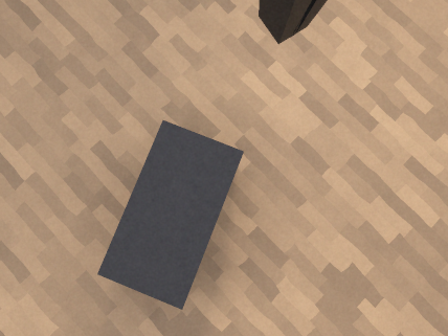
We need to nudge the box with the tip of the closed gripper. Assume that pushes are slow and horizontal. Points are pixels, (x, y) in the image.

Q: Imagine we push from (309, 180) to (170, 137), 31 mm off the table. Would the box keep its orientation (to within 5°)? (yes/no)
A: no
